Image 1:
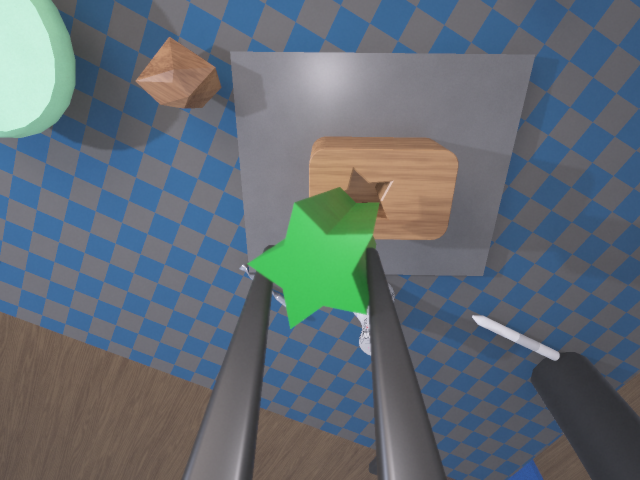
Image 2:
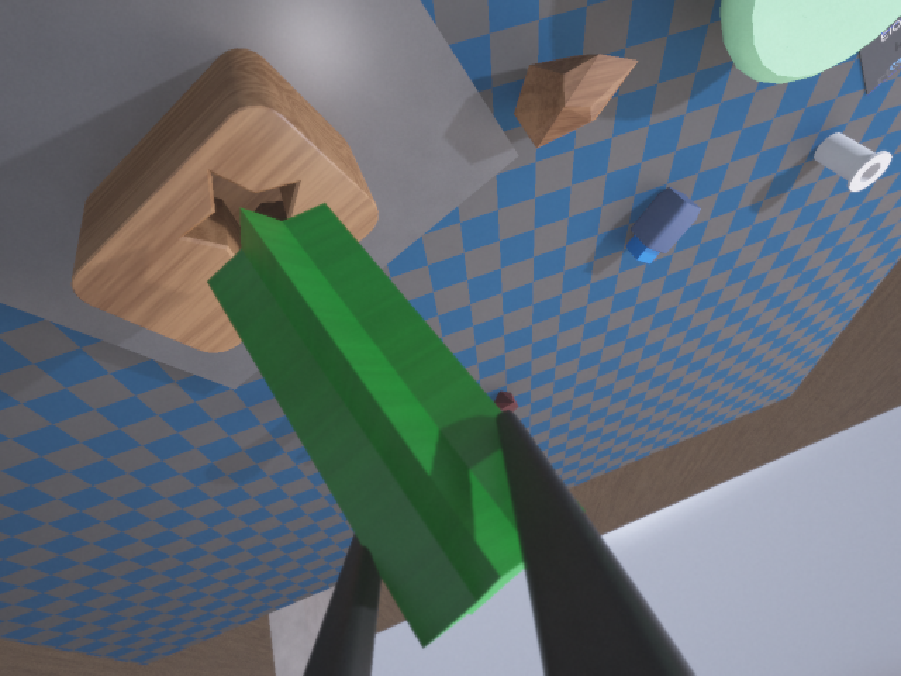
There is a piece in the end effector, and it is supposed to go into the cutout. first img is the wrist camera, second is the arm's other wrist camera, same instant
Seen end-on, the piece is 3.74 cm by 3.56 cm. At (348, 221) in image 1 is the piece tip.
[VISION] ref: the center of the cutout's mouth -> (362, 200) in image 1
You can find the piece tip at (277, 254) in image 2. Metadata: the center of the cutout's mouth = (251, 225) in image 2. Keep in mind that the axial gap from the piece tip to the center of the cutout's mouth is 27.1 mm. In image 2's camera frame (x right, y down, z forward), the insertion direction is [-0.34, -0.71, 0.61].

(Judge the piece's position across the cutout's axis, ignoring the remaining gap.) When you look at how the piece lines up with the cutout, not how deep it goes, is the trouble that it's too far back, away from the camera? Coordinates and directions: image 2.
No
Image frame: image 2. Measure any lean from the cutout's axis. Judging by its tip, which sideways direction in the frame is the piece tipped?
Left
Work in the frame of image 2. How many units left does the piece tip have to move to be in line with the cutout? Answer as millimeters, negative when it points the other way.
+5.6
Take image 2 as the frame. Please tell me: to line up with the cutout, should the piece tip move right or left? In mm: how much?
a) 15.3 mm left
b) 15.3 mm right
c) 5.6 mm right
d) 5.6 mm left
d
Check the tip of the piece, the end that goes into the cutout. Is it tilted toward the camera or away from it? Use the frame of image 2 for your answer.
Toward the camera
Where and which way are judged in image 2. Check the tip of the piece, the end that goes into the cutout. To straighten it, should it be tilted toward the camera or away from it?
Away from it
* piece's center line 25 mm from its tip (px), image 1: (343, 228)
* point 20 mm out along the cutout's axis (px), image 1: (365, 212)
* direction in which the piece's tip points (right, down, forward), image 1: [0.18, -0.19, 0.97]
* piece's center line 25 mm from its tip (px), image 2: (320, 313)
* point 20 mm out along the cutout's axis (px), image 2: (258, 265)
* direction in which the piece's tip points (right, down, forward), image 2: [-0.59, -0.68, 0.44]
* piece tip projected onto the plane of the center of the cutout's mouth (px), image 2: (265, 200)
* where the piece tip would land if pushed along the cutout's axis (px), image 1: (346, 204)
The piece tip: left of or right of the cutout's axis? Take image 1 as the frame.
left
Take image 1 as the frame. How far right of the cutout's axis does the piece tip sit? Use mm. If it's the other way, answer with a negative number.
-10.3
